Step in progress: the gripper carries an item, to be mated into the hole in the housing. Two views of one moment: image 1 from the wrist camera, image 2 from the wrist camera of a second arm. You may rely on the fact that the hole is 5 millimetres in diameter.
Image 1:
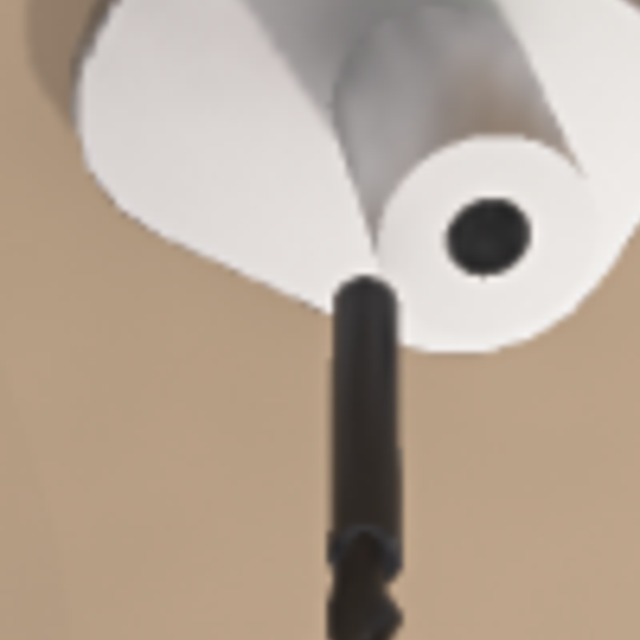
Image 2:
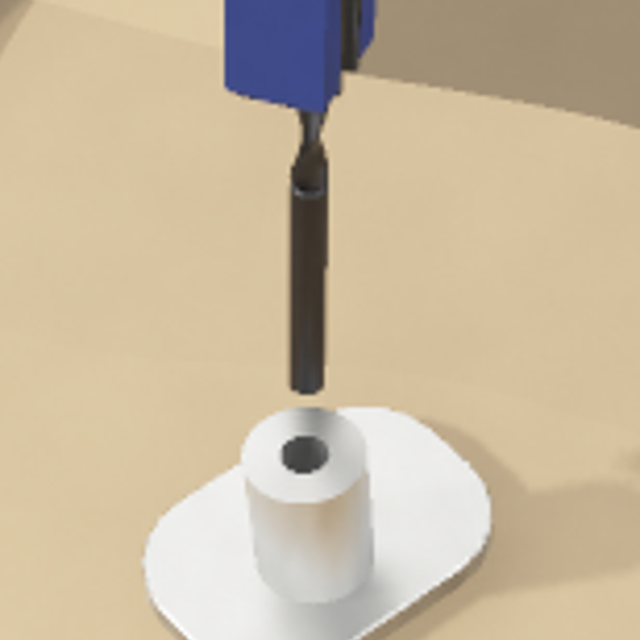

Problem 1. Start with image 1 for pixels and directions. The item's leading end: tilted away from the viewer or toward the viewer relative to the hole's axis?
away
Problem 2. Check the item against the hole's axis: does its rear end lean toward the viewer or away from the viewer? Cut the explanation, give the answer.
toward
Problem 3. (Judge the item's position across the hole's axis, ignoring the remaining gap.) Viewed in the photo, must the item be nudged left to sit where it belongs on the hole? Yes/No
No
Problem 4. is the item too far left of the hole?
yes
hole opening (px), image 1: (488, 237)
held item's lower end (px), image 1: (365, 301)
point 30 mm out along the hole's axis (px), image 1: (612, 550)
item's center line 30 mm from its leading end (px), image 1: (365, 624)
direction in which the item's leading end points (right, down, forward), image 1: [0.00, -0.27, 0.96]
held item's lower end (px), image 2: (306, 386)
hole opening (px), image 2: (304, 454)
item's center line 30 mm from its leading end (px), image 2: (310, 139)
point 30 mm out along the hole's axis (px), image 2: (282, 242)
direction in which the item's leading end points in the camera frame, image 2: [-0.05, 0.74, 0.67]
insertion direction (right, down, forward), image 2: [0.02, 0.63, 0.77]
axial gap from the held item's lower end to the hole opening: 1.7 mm
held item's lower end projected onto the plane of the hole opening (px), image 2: (307, 397)
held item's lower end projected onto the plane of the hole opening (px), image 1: (360, 286)
